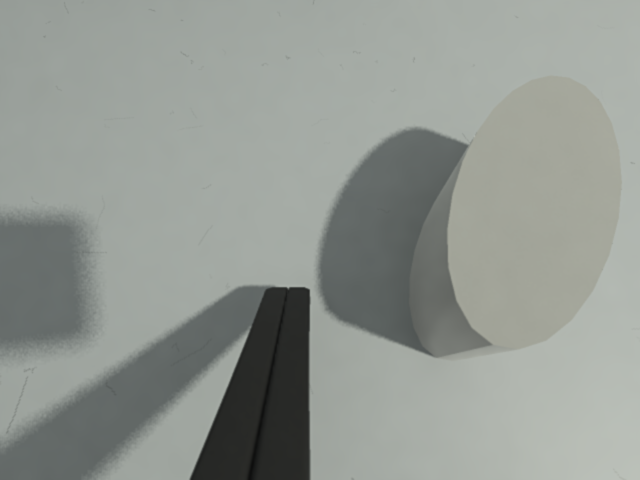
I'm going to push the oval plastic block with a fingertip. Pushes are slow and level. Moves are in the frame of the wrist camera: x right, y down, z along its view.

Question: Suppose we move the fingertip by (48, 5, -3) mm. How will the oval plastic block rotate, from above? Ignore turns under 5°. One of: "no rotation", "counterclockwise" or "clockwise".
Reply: counterclockwise
